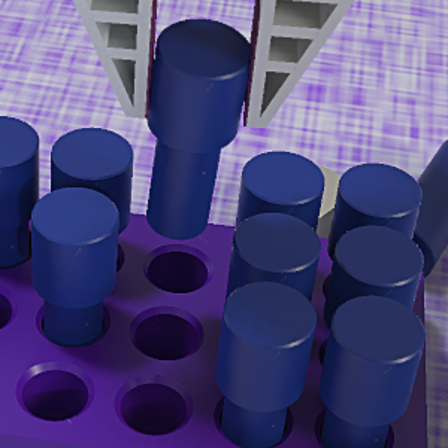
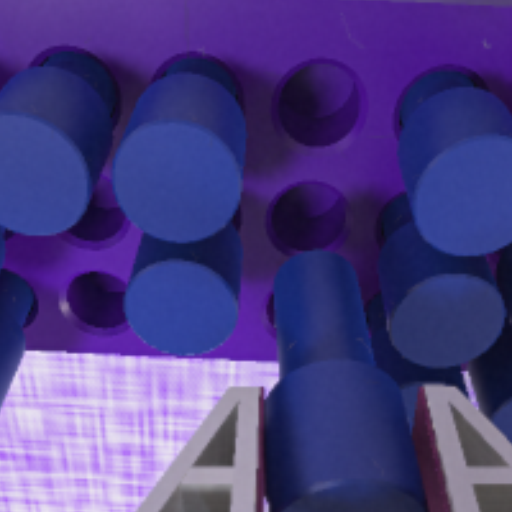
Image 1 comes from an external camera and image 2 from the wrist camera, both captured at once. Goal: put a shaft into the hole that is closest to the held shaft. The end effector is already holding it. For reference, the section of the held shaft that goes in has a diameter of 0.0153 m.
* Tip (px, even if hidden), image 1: x=176, y=221
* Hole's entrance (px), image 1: x=166, y=332
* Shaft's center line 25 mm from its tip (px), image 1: x=188, y=147
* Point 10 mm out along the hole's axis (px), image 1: x=169, y=305
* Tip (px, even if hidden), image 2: x=314, y=281
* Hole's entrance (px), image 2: x=308, y=222
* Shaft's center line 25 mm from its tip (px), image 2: x=327, y=374
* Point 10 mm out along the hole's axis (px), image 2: x=309, y=244
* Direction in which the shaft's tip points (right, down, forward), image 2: [-0.03, -0.72, 0.70]
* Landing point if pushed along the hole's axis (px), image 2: x=309, y=197
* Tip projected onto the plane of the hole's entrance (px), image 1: x=168, y=316
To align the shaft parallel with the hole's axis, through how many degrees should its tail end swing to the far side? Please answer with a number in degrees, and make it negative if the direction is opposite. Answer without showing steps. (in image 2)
-4
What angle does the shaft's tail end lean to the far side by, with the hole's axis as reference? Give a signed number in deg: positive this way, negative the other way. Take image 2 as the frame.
4
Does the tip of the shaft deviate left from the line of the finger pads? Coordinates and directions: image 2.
Yes
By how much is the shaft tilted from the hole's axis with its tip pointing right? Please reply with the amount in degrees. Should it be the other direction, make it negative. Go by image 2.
-3
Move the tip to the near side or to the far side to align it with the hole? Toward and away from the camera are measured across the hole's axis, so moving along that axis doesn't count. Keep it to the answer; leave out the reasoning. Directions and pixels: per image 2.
Far side
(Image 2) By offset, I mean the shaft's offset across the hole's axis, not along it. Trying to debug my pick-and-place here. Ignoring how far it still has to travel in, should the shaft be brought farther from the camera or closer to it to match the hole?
Farther
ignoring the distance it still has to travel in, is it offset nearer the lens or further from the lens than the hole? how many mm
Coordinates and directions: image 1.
further from the lens, 5.9 mm
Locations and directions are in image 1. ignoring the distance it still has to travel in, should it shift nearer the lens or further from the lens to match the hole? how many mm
nearer the lens, 5.9 mm
